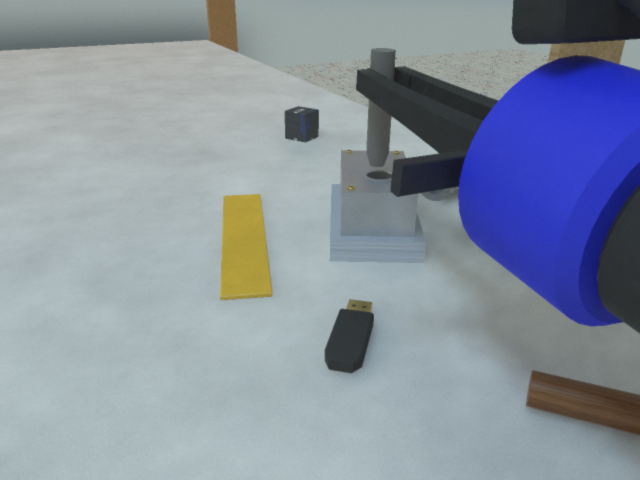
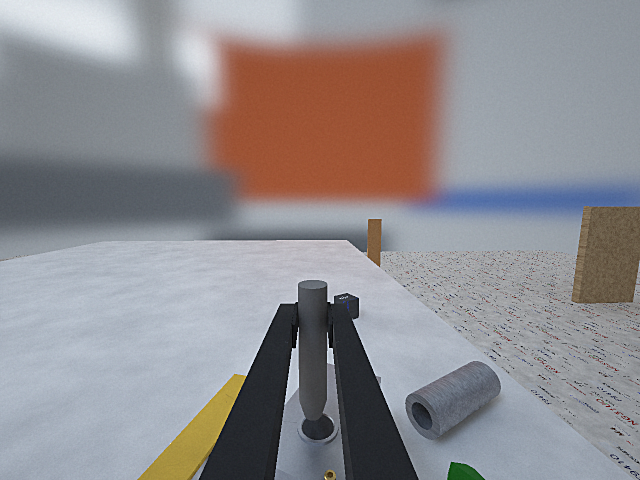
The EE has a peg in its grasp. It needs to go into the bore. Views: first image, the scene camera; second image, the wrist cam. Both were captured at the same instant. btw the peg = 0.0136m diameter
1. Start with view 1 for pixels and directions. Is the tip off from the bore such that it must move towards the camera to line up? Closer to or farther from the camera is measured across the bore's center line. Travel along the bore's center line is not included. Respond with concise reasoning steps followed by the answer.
View 1: tip at (376,164), bore at (379,174)
View 2: tip at (313,413), bore at (317,425)
Let g be the gap along the axis, d the offset away from view 1's camera, and s the offset to the right in view 1
s ≈ -1.9 mm
In view 1 it looks 6.0 mm out along the axis: 0.94 g + 0.34 d = 6.0
In view 2 it looks -2.4 mm across the axis (right is positive): 0.49 d + 0.87 s = -2.4
Solving: g = 6.9 mm, d = -1.5 mm
=> No
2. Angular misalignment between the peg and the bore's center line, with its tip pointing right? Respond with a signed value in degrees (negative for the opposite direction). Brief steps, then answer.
Tip at (376,164)
50 mm back along its center line: (381,79)
If it were straight, that would be at (381,79)
The difference has a component of 0.3 px right
At about 1.79 px/mm, that's 0.3 / 1.79 = 0.2 mm
Its top leans asin(0.2 / 50) = 0° that way
=> 0
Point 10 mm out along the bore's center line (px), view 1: (380,159)
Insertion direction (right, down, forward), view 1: [-0.01, 0.89, 0.45]
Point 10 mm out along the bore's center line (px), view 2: (317,407)
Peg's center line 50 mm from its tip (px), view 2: (312,317)
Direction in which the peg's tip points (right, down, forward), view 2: [0.00, 0.99, 0.15]
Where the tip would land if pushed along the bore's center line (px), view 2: (313,426)
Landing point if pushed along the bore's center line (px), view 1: (376,175)
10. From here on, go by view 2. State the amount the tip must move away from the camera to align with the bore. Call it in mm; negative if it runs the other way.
0.3
